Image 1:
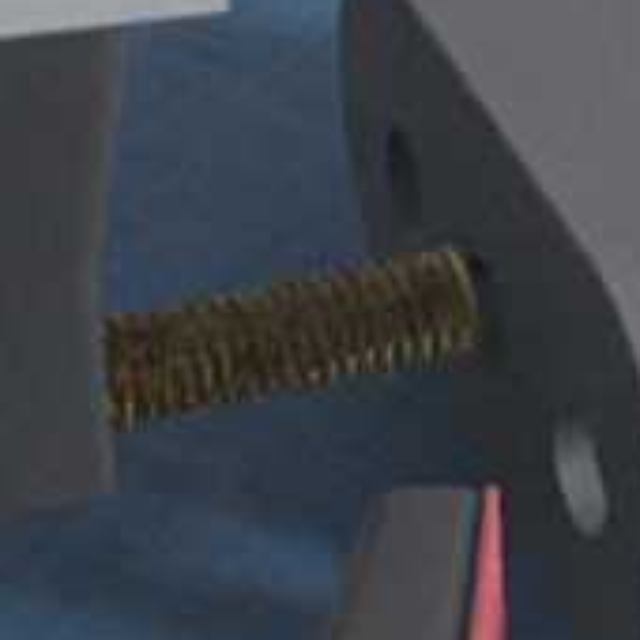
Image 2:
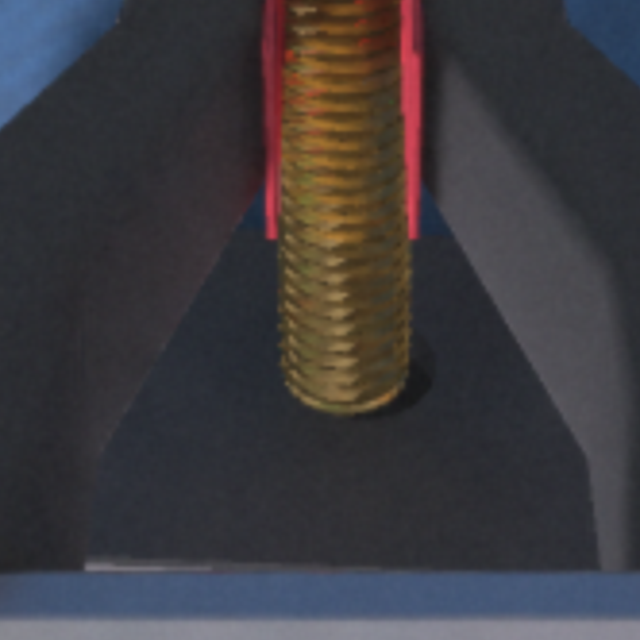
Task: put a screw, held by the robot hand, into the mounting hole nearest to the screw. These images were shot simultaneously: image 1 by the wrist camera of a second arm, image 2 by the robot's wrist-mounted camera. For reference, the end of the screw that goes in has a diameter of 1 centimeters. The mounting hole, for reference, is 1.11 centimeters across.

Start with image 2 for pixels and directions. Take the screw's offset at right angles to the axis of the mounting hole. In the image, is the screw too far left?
Yes
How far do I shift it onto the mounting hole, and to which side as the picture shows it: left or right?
2 mm to the right
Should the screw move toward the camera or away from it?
away
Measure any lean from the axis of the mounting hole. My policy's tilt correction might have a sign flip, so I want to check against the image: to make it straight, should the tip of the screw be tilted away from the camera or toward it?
The tip should be tilted away from the camera.
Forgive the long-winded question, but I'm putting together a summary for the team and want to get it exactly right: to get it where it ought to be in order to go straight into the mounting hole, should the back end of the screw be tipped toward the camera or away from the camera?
Toward
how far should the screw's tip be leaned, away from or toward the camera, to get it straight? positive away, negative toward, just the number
+2°
